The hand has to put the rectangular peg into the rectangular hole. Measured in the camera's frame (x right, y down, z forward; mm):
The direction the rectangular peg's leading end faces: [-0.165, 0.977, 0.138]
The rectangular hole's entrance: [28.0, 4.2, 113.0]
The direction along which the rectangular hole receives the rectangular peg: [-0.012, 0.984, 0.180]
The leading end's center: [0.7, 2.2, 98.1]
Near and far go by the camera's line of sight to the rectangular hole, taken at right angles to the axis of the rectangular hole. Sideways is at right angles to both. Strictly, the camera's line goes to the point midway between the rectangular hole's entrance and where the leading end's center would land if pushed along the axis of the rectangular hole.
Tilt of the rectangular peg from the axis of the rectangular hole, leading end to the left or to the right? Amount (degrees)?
left, 8°
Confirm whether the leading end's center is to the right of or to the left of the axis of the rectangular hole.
left
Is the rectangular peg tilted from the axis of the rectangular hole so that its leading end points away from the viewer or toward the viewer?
toward
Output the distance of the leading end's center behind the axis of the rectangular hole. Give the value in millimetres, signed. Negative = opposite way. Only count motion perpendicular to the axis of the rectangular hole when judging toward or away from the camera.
-18.0
